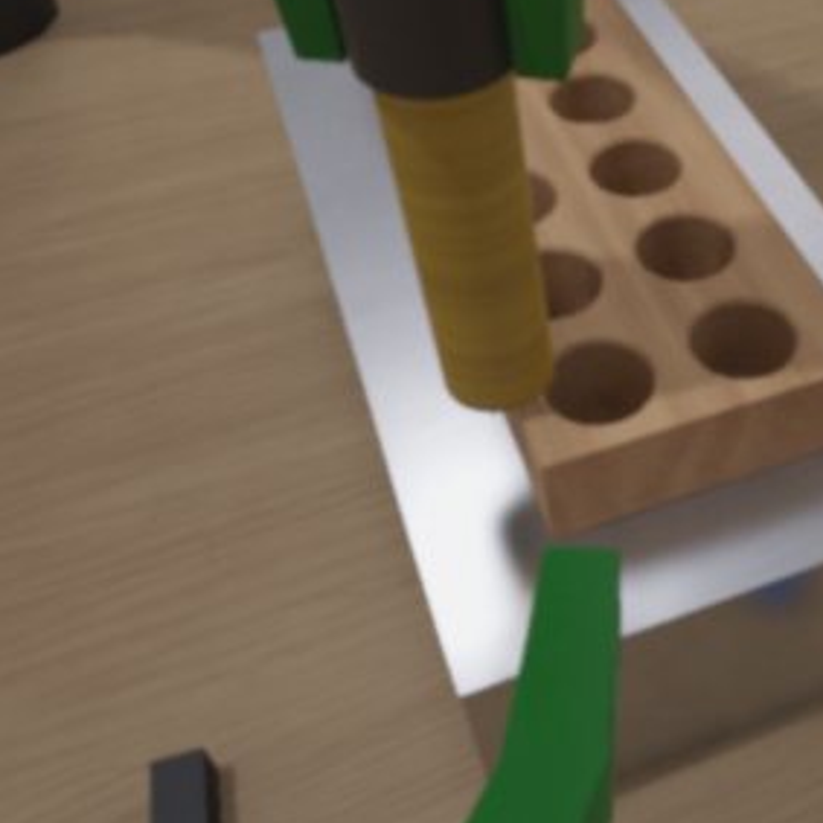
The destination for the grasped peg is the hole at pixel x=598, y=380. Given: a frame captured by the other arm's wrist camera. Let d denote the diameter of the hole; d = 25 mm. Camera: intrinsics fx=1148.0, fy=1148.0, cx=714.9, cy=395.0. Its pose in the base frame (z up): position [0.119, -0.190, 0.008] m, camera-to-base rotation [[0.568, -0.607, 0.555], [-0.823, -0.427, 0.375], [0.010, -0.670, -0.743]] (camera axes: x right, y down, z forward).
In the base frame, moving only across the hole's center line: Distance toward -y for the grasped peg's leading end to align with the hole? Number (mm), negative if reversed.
16.9

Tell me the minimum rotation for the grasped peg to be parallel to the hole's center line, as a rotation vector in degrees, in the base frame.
[0, 0, 0]

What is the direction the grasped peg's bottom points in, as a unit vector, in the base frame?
[0.00, 0.00, -1.00]
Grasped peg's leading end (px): (498, 372)
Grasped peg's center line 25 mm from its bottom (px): (482, 287)
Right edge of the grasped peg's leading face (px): (554, 364)
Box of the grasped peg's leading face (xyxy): [443, 333, 554, 413]
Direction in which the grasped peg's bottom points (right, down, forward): [-0.01, 0.67, 0.74]
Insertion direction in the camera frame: [-0.01, 0.67, 0.74]
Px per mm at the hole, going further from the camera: 3.3
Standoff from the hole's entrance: 3.8 mm
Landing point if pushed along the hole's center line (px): (501, 384)
